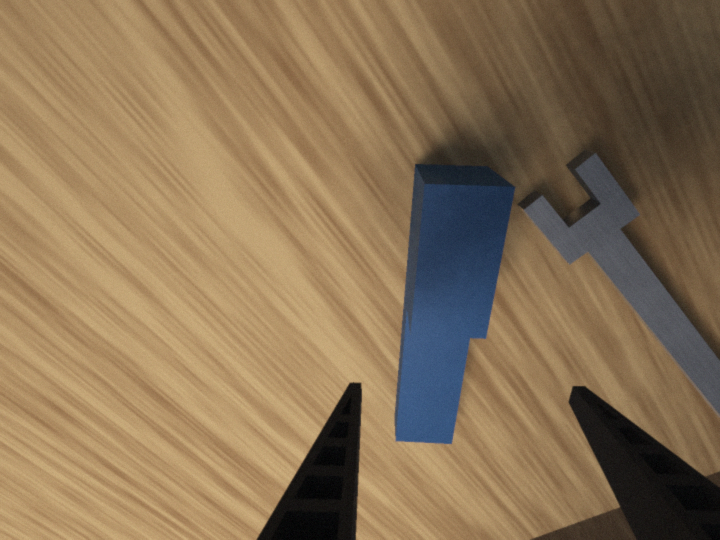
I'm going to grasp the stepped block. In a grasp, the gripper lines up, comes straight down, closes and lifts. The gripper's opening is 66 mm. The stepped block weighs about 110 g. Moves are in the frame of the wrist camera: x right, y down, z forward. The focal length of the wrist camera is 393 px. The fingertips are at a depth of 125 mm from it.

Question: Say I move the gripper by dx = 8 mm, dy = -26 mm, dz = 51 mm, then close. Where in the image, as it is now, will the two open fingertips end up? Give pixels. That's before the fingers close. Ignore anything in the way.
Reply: (378, 298) and (527, 299)

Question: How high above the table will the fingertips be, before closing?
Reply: 19 mm

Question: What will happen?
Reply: It's held firmly, and lifts cleanly.

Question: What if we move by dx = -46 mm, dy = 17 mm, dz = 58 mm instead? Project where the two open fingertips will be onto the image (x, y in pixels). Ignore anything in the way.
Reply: (263, 388) and (403, 391)

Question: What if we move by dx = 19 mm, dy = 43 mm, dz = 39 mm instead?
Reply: (405, 462) and (565, 466)

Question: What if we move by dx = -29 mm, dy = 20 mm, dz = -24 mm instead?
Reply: (251, 494) and (507, 501)

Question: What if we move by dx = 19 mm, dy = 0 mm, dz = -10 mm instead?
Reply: (424, 400) and (653, 404)

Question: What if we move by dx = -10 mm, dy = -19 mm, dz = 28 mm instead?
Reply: (336, 319) and (506, 321)

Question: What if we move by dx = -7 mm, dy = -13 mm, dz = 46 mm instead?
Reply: (344, 327) and (496, 329)

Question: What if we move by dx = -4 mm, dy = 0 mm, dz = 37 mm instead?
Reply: (352, 363) and (512, 365)
